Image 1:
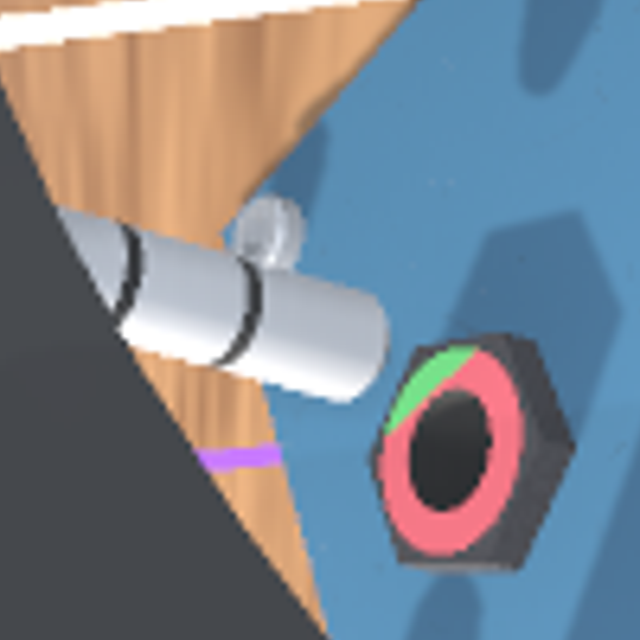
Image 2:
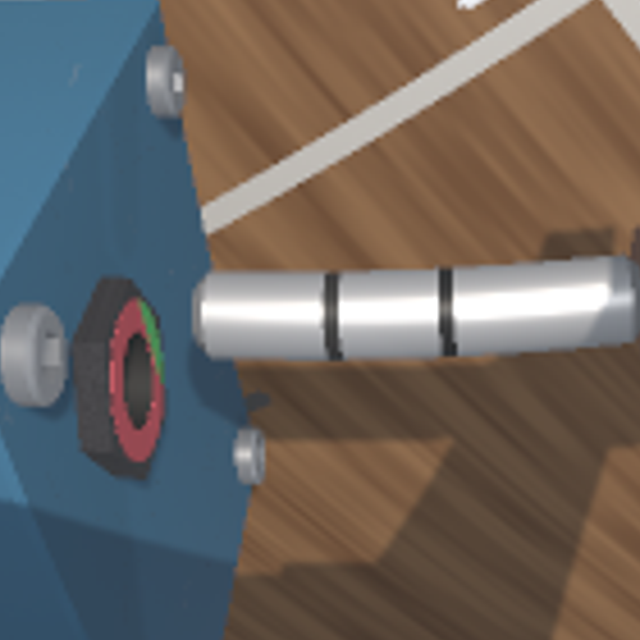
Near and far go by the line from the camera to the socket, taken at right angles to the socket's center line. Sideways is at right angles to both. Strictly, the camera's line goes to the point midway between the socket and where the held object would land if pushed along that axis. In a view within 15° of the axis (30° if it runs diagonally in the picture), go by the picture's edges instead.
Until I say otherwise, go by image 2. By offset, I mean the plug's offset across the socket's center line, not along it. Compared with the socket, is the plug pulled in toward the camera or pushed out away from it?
Pushed out
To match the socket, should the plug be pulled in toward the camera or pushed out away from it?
Pulled in
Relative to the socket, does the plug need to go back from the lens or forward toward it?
Forward toward the lens, 4.6 mm.
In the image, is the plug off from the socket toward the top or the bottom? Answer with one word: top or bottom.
top
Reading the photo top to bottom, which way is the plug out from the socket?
Toward the top
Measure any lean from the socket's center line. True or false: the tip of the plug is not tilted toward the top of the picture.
False
